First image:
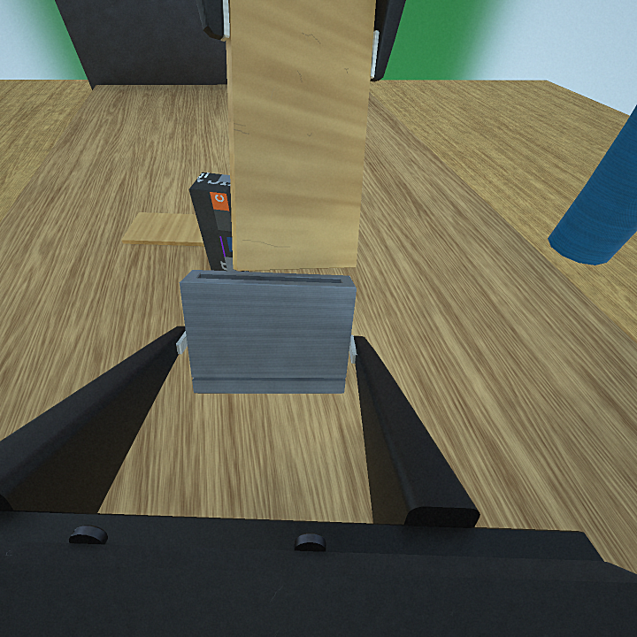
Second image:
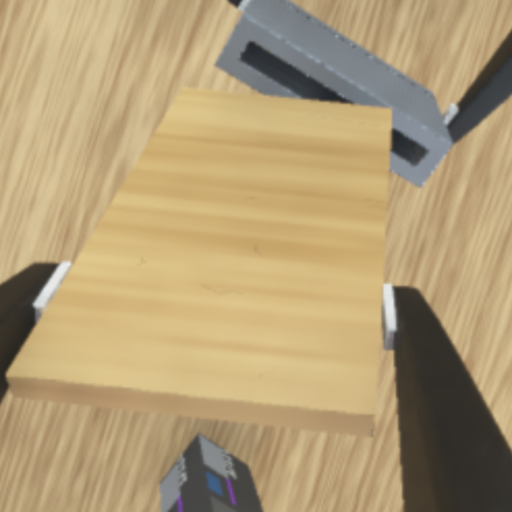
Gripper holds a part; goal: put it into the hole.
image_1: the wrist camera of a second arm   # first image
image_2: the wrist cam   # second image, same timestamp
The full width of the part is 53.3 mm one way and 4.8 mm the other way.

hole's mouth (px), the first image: [271, 278]
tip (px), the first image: [300, 268]
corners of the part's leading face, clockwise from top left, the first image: [233, 269], [349, 266], [356, 267], [237, 271]
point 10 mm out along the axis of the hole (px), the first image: [271, 252]
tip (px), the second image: [287, 106]
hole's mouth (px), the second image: [336, 106]
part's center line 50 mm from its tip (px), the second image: [251, 215]
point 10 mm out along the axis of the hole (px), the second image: [336, 118]
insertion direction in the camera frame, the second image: [0.00, -0.46, 0.89]
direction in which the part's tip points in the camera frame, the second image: [0.08, -0.58, 0.81]
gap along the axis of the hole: 3 mm
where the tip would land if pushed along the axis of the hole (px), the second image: [287, 102]
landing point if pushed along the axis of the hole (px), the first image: [300, 274]
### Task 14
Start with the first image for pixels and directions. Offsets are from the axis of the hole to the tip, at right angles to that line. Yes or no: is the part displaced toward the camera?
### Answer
No
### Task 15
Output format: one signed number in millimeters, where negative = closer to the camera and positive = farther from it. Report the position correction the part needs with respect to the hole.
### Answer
-6
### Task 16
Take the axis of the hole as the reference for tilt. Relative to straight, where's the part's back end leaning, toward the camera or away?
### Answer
It's leaning away from the camera.
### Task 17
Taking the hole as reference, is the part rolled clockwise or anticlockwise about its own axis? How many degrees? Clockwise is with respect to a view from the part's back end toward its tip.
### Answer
anticlockwise, 28 deg
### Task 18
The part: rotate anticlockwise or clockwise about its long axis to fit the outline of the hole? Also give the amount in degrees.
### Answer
clockwise, 28 deg
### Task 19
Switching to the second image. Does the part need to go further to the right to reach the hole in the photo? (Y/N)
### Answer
Y
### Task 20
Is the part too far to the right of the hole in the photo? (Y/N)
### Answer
N
